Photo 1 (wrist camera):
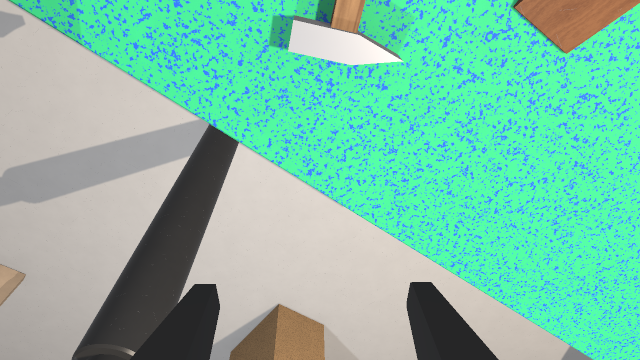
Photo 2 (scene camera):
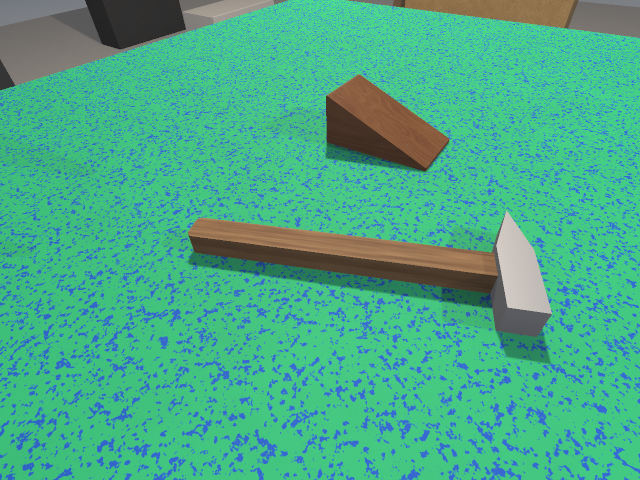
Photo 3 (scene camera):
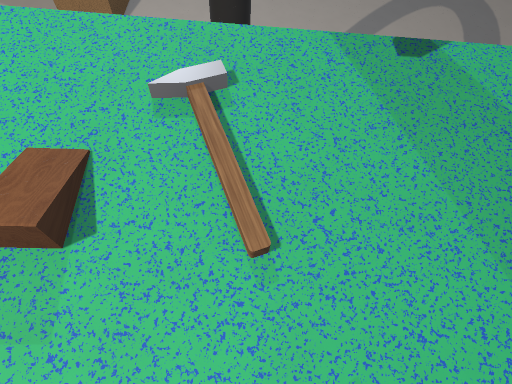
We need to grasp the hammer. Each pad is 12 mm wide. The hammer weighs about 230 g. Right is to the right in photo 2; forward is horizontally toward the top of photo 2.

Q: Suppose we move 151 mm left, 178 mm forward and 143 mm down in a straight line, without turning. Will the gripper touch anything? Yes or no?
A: No
